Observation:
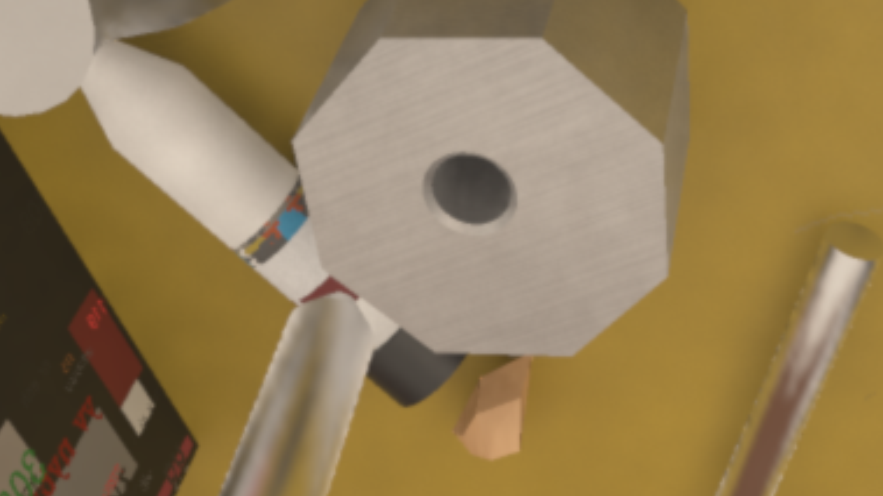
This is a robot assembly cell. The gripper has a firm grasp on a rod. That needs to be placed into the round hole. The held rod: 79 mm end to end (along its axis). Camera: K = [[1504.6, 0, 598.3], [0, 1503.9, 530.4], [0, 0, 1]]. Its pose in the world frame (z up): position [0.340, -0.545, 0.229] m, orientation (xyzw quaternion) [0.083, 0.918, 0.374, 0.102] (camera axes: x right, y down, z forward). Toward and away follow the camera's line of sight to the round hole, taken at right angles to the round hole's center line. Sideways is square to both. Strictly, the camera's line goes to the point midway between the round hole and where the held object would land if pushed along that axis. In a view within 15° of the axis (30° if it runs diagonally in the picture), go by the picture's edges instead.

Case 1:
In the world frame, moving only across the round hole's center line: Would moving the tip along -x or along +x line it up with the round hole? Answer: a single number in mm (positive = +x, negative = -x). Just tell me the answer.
-6

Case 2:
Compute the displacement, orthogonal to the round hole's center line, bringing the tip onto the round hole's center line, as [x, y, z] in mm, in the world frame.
[-6.0, 10.5, 0.0]

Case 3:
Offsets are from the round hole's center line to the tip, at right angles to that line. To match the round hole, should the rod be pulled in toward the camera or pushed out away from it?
Pushed out

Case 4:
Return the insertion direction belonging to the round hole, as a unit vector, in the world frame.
[0.00, 0.00, -1.00]

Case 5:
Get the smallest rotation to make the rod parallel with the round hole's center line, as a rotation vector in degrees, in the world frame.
[-1, 3, 0]

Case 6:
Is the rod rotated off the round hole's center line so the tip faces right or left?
Left

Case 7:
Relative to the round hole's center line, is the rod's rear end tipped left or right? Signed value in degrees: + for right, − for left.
2

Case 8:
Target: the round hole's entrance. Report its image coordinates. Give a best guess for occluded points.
[469, 194]

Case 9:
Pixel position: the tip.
[341, 305]

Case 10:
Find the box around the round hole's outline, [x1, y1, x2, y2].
[430, 158, 509, 228]

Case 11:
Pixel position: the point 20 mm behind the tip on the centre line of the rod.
[305, 405]

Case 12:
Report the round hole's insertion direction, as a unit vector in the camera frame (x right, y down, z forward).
[0.12, -0.70, 0.70]

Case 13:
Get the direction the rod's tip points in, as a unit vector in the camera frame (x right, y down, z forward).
[0.08, -0.69, 0.72]

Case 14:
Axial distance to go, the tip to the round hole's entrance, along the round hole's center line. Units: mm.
40 mm

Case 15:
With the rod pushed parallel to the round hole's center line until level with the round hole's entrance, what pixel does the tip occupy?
[409, 137]
